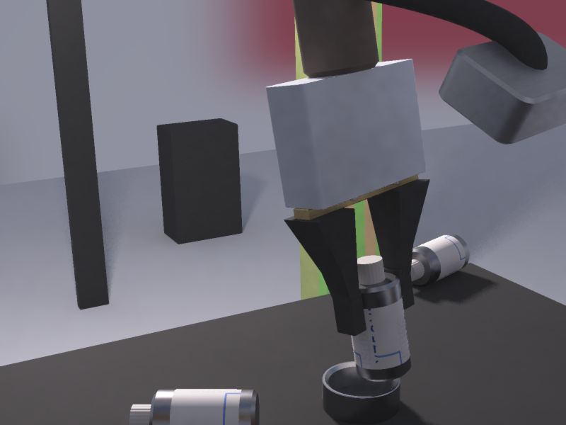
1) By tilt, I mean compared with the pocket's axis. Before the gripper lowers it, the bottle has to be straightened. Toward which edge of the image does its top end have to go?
Right

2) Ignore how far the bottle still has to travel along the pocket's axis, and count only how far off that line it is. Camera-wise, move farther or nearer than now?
Farther

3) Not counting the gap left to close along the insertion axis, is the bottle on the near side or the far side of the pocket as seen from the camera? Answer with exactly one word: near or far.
near

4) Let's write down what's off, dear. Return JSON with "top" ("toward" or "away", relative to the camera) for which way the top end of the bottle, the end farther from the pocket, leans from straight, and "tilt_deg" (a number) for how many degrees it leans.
{"top": "away", "tilt_deg": 2.8}

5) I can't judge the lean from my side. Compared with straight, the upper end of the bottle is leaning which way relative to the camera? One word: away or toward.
away

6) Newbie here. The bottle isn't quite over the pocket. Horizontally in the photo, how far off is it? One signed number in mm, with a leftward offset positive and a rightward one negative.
-13 mm

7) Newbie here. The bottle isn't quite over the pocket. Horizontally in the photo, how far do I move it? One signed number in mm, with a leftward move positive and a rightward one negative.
+13 mm

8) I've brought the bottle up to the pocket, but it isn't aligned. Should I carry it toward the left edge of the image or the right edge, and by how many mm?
The left edge, 13 mm
